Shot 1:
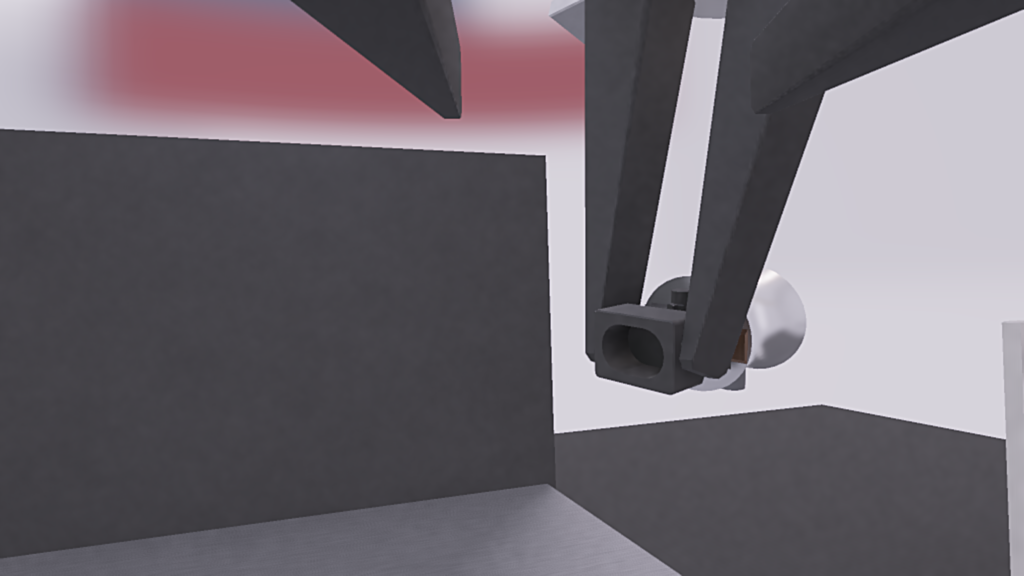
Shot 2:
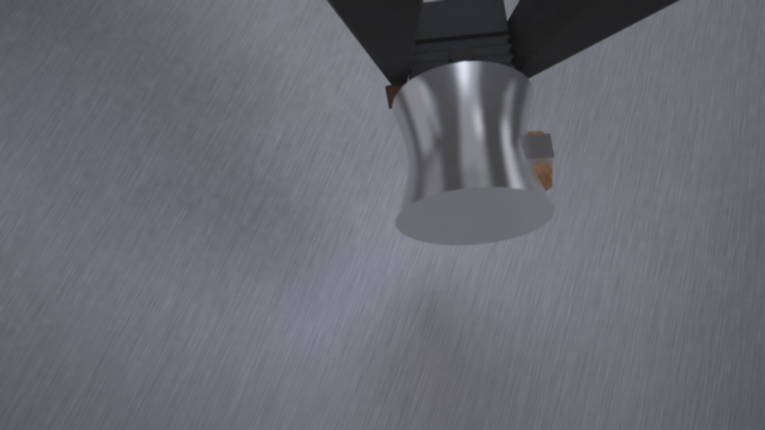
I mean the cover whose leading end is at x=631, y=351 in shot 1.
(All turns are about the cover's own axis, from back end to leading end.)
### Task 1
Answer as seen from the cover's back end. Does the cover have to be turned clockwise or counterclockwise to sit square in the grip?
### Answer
Clockwise
